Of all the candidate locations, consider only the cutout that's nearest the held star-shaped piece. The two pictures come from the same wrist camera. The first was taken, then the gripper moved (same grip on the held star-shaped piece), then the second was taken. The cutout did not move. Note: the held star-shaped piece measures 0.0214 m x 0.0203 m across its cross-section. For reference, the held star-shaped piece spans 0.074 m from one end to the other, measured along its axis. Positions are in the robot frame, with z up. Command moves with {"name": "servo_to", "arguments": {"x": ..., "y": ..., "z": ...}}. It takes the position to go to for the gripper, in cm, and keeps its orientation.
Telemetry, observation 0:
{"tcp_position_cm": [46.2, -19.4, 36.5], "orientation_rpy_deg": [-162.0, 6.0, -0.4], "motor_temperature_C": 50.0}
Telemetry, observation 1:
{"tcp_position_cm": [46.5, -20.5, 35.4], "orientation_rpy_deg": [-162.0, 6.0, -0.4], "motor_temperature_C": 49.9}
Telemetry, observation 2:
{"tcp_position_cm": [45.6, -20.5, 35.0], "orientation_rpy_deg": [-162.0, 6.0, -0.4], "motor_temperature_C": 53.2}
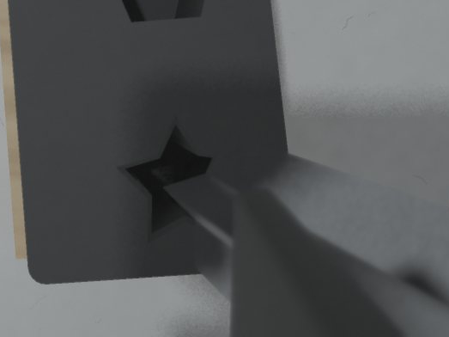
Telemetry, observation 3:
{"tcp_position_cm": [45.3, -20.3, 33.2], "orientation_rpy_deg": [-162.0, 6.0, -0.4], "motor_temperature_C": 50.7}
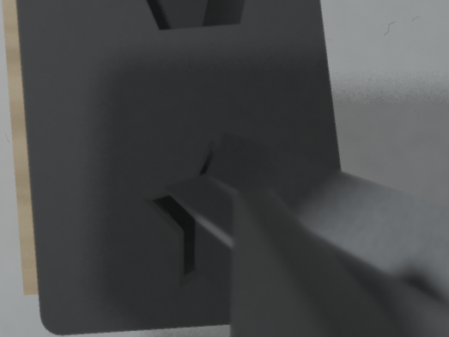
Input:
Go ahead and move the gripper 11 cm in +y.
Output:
{"name": "servo_to", "arguments": {"x": 45.3, "y": -9.3, "z": 33.2}}
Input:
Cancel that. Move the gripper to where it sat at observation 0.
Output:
{"name": "servo_to", "arguments": {"x": 46.2, "y": -19.4, "z": 36.5}}
